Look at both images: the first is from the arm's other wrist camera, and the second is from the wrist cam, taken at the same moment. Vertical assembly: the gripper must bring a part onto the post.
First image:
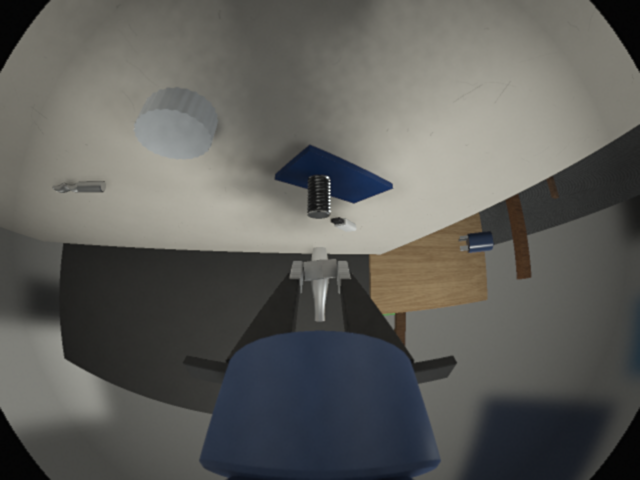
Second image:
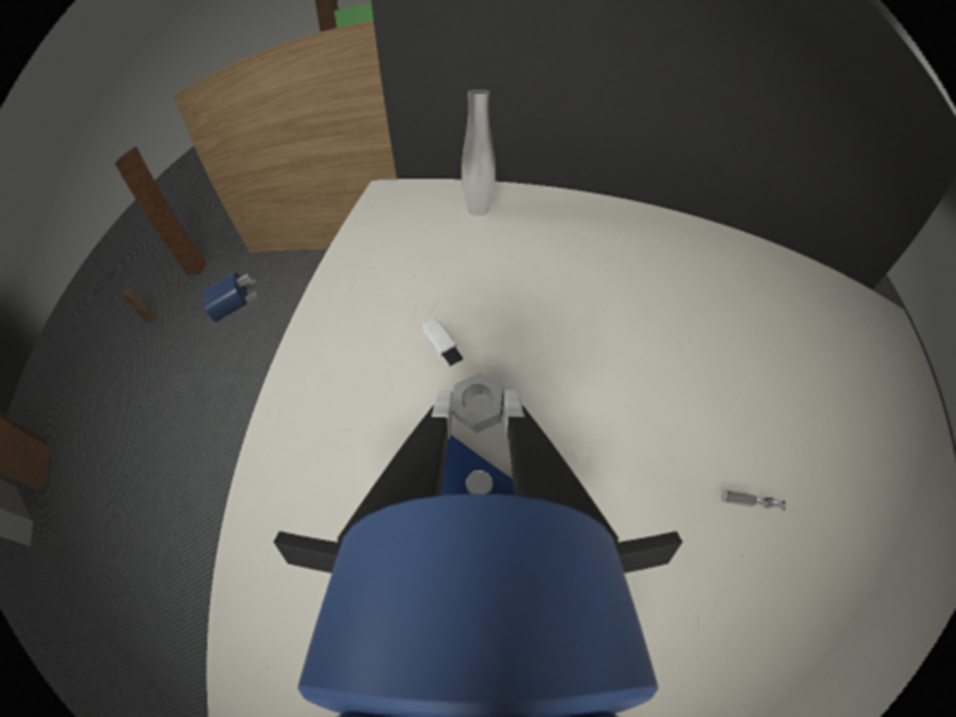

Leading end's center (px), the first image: (318, 261)
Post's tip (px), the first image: (318, 215)
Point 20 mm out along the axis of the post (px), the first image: (318, 245)
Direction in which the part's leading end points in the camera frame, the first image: [-0.11, -0.97, 0.21]
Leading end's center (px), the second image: (479, 407)
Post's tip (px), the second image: (479, 482)
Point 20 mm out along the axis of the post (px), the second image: (479, 476)
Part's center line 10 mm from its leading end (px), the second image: (477, 400)
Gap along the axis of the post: 26.6 mm
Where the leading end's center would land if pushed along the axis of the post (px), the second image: (479, 423)
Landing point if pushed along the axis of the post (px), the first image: (318, 229)
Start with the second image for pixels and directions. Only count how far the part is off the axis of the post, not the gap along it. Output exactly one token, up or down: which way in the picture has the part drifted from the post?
up
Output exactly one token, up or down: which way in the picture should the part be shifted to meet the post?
down
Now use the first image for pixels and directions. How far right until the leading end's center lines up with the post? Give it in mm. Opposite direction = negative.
0.0
